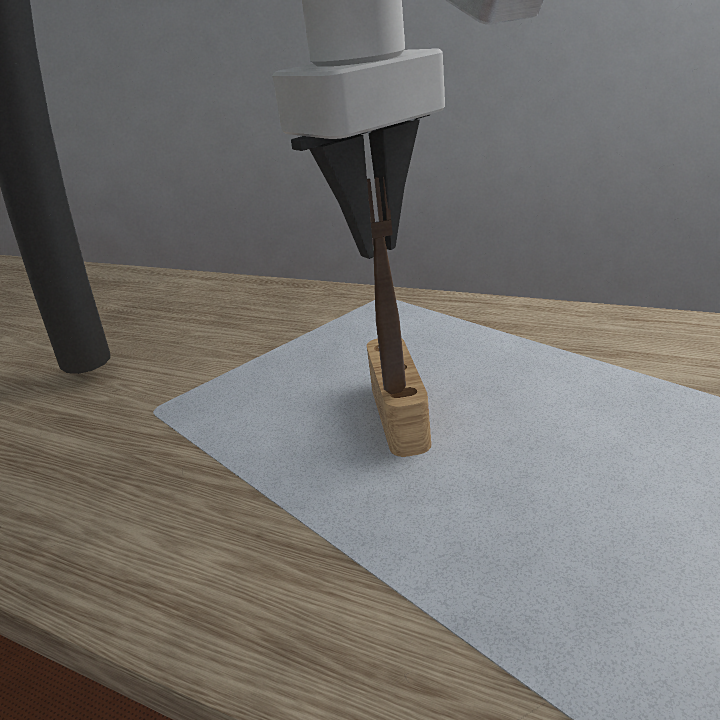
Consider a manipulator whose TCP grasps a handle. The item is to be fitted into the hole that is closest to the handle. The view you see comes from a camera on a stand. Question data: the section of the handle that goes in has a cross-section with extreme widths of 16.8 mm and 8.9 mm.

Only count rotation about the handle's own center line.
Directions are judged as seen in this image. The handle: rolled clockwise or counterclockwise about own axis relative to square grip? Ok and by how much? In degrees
clockwise, 27 deg
